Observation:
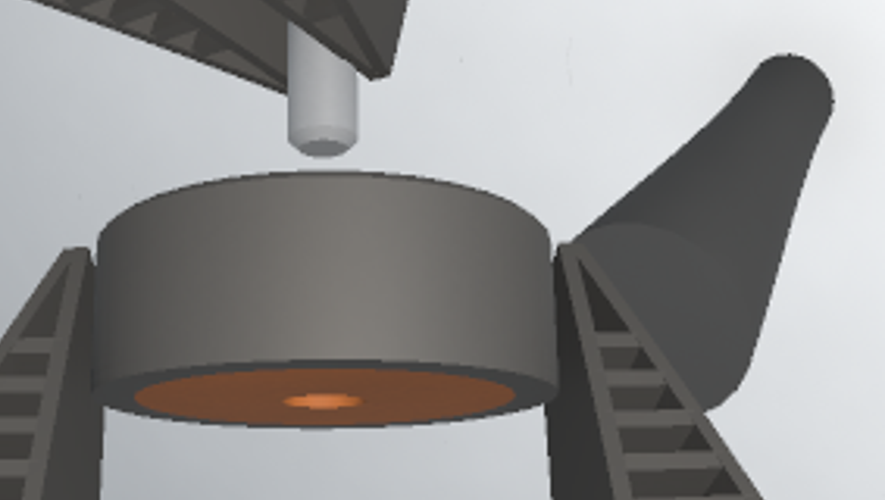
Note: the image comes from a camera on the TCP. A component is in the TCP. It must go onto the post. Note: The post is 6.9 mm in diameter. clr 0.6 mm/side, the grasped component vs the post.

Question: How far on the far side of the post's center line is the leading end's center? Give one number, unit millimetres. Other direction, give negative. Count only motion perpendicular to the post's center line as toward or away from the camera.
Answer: 4.3

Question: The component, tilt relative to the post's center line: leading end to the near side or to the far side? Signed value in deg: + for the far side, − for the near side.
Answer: 0
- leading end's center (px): [323, 246]
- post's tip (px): [323, 148]
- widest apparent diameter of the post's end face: 50 px
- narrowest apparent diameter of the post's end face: 18 px
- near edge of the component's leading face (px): [322, 166]
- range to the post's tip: 10.6 cm
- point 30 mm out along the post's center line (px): [326, 458]
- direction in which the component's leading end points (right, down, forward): [0.00, -0.98, 0.19]
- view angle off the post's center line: 68°
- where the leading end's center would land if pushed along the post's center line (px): [323, 164]
